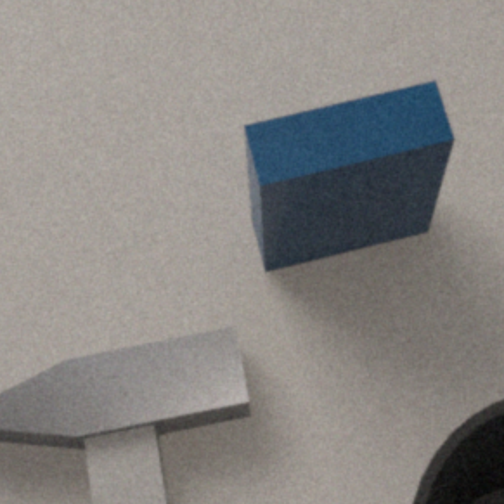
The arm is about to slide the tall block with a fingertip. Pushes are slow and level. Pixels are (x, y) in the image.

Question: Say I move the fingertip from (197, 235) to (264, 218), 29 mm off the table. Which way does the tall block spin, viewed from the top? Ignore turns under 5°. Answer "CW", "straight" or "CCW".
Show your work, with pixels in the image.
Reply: In the image, it goes mostly right.
The center of mass is at (344, 183). Projected to the push's height, it's at (342, 199).
The push's line passes through the center of mass.
Pushing right, through the center of mass, slides it with almost no turn.
Answer: straight
